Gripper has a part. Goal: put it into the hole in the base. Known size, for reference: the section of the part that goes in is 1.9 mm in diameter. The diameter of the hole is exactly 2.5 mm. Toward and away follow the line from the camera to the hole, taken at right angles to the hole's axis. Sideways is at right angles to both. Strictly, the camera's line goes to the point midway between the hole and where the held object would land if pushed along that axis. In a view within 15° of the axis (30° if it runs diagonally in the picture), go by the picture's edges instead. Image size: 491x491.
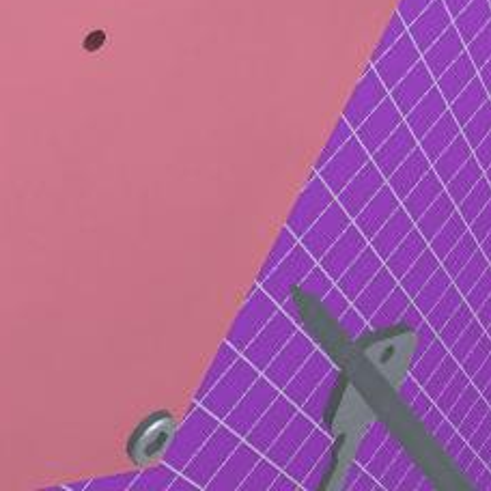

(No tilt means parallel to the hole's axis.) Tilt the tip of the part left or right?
Left
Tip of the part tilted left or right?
Right
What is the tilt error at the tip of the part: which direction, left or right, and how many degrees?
Right, 3°
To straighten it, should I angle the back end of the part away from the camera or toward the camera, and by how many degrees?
Away from the camera, 3 degrees
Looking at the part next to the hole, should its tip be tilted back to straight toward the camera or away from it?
Its tip should be tilted back toward the camera.
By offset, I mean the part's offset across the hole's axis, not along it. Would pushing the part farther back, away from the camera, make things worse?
No
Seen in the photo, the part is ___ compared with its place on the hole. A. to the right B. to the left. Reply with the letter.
B
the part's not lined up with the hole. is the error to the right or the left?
to the left
